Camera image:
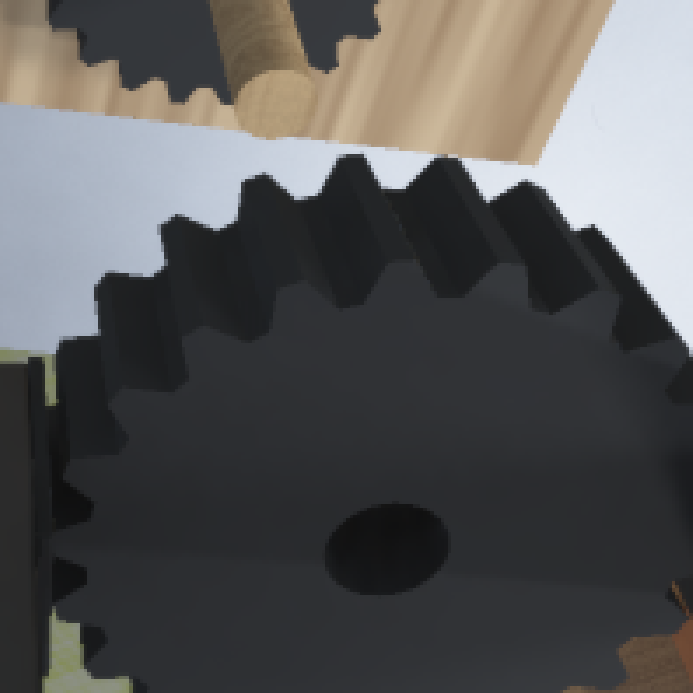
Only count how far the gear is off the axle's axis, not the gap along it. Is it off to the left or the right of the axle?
left

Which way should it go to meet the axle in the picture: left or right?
Right

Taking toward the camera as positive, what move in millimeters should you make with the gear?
5.4 mm

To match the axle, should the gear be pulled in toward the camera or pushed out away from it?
Pulled in

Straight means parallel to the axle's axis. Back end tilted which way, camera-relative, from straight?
Toward the camera.

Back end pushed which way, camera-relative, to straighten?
Away from the camera.

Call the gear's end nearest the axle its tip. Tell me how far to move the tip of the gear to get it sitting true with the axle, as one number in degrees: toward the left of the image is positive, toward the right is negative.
-2.9°

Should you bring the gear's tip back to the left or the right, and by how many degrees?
The right, 2.9°
